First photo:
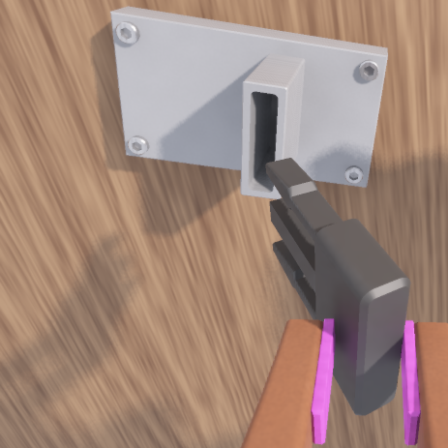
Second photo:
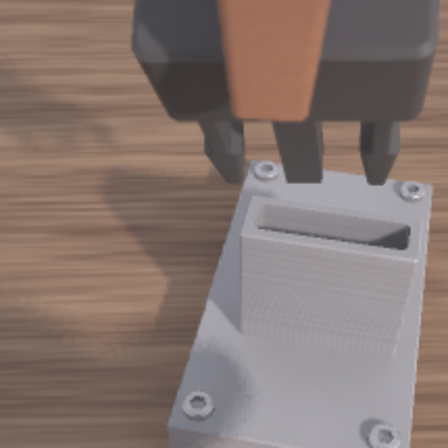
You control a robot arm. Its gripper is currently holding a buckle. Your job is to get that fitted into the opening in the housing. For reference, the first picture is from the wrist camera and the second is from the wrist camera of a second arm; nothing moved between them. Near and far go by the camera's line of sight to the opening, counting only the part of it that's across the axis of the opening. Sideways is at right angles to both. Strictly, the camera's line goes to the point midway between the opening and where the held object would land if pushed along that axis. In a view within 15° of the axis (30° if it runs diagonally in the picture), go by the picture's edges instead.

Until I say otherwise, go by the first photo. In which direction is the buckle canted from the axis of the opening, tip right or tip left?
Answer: Left

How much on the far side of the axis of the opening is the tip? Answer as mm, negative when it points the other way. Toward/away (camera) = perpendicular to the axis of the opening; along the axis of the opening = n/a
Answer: +1.8

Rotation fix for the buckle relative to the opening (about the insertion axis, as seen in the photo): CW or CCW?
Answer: CW

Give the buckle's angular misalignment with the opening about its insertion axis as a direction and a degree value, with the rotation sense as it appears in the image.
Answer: anticlockwise 7 deg
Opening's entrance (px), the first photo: [262, 144]
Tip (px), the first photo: [282, 206]
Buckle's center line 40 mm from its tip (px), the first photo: [358, 320]
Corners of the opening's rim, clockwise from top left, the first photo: [250, 90], [278, 94], [273, 193], [248, 189]
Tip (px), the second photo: [305, 166]
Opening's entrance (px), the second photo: [331, 226]
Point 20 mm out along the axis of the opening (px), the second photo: [341, 146]
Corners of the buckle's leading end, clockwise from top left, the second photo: [228, 147], [386, 147], [385, 185], [226, 183]
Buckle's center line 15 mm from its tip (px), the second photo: [300, 132]
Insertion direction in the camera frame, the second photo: [0.00, 0.62, 0.78]
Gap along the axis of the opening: 22.9 mm
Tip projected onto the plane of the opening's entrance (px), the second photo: [297, 258]
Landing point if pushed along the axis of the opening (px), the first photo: [297, 165]
